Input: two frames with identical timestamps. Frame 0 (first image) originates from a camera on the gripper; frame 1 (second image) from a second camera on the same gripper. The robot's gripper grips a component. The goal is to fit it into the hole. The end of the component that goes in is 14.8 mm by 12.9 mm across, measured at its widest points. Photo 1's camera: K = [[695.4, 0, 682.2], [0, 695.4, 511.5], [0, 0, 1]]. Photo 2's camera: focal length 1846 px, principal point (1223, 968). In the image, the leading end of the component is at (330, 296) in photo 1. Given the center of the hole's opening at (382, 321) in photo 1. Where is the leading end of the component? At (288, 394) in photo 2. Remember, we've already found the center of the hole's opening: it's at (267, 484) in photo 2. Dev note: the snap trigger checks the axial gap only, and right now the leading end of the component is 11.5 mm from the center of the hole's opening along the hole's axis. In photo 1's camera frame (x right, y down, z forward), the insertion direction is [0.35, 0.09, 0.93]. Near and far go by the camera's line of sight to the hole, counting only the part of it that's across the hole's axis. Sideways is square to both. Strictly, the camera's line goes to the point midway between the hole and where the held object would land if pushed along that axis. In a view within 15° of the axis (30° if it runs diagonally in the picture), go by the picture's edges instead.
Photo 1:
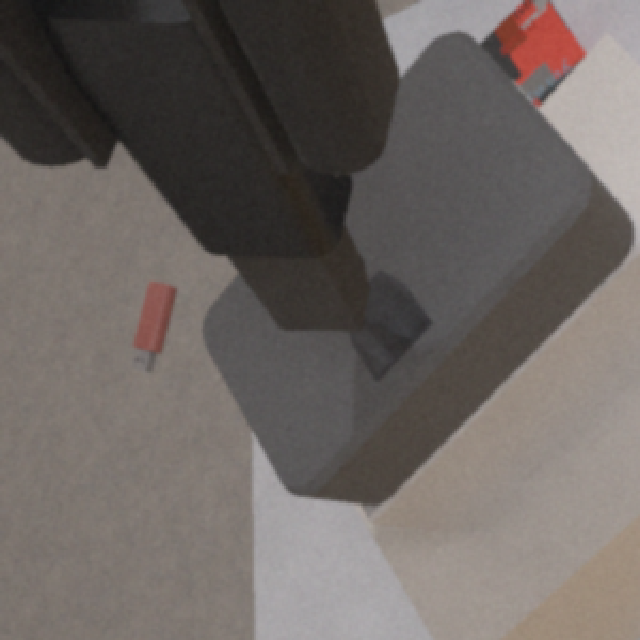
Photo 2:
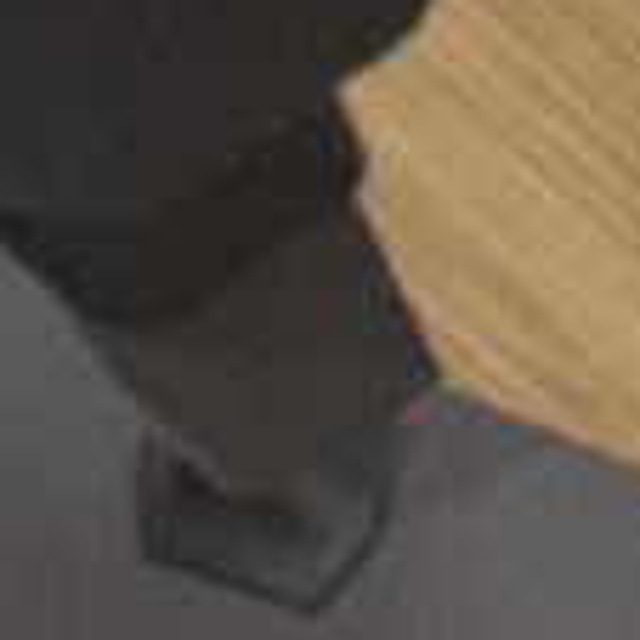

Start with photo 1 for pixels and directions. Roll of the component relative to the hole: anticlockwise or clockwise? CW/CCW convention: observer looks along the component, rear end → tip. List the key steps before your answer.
Across its tip, its midline runs from (291, 295) to (369, 297)
Matched to the hole, that would run from (293, 312) to (365, 279)
So it's rolled about 35° clockwise
So: Clockwise

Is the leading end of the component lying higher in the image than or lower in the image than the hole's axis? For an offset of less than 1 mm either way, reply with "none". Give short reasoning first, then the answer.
Tip at (330, 296), hole at (382, 321)
Gap along the axis ≈ 11.5 mm
Pushed straight in, it lands at (381, 320)
Its miss has a component of 0.6 px toward the top of the picture
Scale that way ≈ 5.44 px/mm
Offset = 0.6 / 5.44 = 0.1 mm
So: none

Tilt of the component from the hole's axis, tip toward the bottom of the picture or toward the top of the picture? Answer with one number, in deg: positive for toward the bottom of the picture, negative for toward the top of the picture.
26

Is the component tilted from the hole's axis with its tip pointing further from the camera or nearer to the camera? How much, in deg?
13° further

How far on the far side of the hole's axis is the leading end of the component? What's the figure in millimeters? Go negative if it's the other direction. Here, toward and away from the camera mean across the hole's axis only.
0.3
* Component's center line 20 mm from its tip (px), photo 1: (272, 200)
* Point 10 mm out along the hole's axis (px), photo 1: (338, 300)
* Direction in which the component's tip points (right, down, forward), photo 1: [-0.05, 0.40, 0.92]
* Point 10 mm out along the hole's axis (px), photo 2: (286, 404)
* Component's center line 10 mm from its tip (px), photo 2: (218, 278)
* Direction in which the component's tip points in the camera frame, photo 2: [-0.05, 0.40, 0.92]
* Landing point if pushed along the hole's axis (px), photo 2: (266, 487)
